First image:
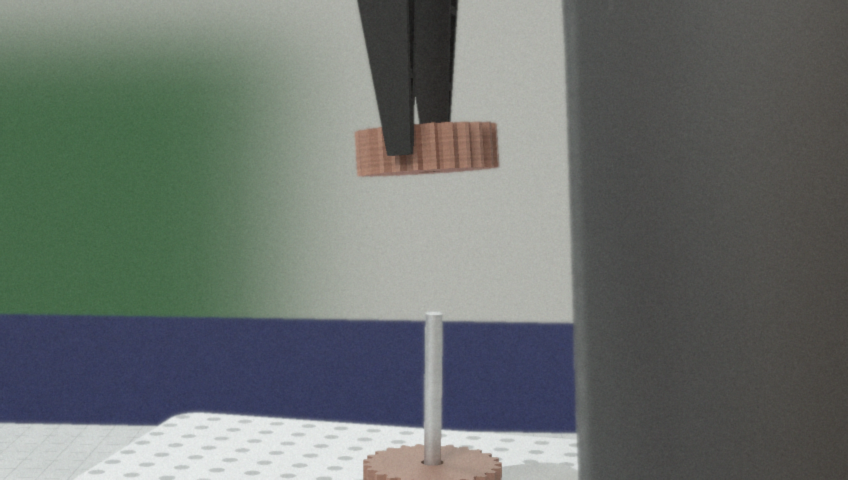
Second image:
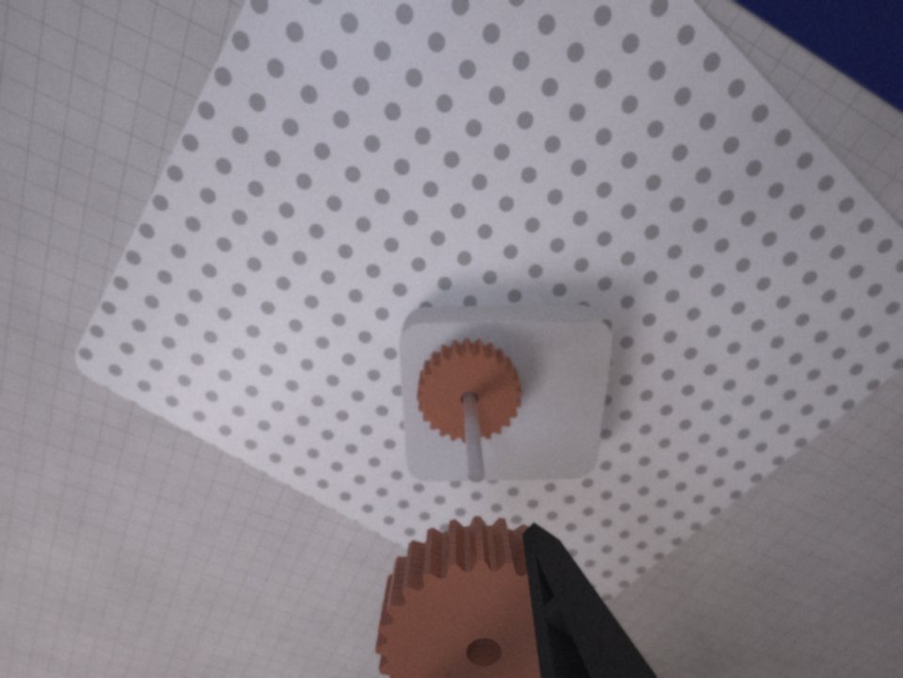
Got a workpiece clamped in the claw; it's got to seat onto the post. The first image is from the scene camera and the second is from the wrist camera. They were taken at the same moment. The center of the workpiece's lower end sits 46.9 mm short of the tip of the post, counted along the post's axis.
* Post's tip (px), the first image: (434, 313)
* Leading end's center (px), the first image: (428, 171)
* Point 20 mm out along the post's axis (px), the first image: (434, 253)
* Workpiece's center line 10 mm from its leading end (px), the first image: (426, 141)
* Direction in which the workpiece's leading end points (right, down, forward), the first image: [0.06, 1.00, 0.01]
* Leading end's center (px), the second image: (480, 598)
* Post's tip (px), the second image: (476, 475)
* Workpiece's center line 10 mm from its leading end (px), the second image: (482, 634)
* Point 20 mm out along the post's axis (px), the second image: (480, 520)
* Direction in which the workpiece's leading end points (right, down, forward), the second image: [0.00, -0.26, 0.97]
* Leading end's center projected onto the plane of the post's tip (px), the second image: (470, 472)
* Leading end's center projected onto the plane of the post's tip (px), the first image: (426, 313)
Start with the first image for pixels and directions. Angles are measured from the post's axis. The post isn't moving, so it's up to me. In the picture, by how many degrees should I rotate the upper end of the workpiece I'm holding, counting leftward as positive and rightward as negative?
-4°
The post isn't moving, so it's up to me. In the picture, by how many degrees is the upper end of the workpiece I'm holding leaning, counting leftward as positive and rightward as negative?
4°
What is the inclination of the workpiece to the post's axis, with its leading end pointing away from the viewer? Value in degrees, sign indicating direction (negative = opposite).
-7
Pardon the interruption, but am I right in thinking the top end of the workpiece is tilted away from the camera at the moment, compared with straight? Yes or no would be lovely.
Yes
